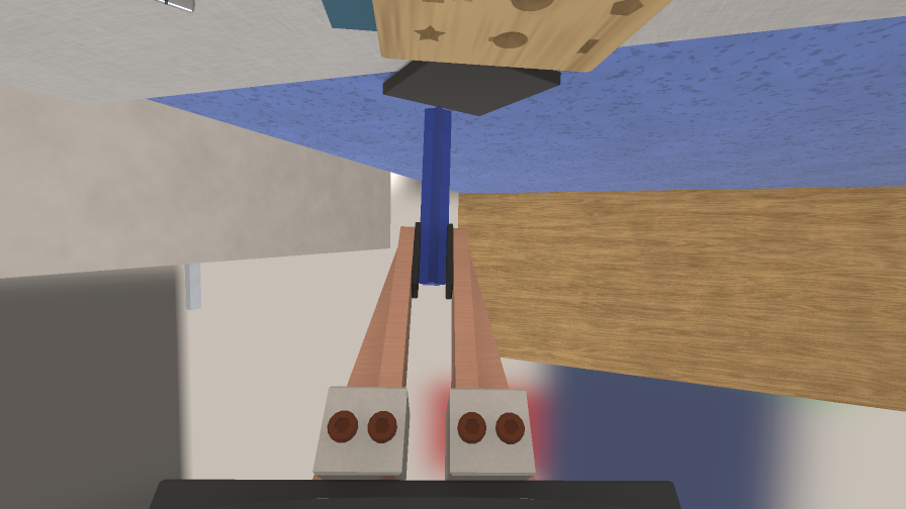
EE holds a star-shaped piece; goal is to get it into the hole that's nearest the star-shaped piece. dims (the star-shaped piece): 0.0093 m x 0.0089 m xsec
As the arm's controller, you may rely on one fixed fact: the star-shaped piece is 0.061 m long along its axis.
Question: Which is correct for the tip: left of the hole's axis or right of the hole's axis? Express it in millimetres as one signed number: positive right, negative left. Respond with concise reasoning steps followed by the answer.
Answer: Tip at (438, 111), hole at (429, 34)
Gap along the axis ≈ 28.3 mm
Pushed straight in, it lands at (439, 27)
Its miss has a component of 9.5 px right
Scale that way ≈ 2.86 px/mm
Offset = 9.5 / 2.86 = 3.3 mm
So: +3.3
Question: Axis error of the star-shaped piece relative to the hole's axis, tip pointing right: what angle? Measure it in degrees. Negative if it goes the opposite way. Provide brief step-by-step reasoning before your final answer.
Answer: Tip at (438, 111)
50 mm back along its center line: (433, 251)
If it were straight, that would be at (435, 254)
The difference has a component of 3.0 px left
At about 2.93 px/mm, that's 3.0 / 2.93 = 1.0 mm
Its tail end leans asin(1.0 / 50) = 1° that way, so its tip points right
So: +1
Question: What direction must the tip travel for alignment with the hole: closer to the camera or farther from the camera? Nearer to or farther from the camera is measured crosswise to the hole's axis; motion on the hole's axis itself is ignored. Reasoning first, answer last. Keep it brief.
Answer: Tip at (438, 111), hole at (429, 34)
Gap along the axis ≈ 28.3 mm
Pushed straight in, it lands at (439, 27)
Its miss has a component of 7.1 px closer to the camera
Scale that way ≈ 1.48 px/mm
Offset = 7.1 / 1.48 = 4.8 mm
So: farther
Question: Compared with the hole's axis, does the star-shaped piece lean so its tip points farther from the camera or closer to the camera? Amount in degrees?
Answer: farther, 14°
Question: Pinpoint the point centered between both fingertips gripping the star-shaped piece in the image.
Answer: (434, 231)
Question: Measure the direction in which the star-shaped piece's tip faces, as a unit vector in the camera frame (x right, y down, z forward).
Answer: [0.02, -0.98, 0.18]
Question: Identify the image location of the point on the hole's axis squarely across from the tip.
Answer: (428, 115)
